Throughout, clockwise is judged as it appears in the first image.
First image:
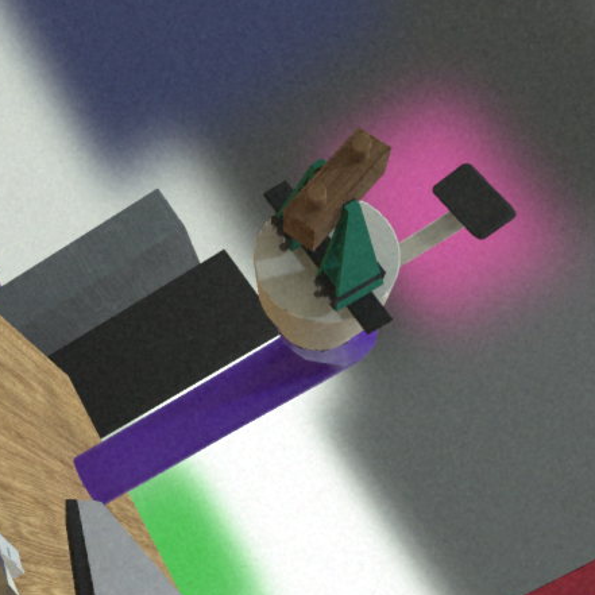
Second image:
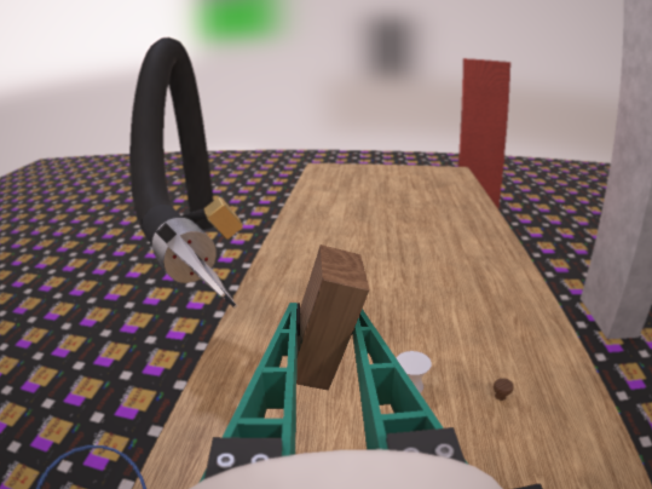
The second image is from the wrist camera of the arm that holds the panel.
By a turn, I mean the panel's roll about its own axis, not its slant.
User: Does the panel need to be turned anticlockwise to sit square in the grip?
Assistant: no
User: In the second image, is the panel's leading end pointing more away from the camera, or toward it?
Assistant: away
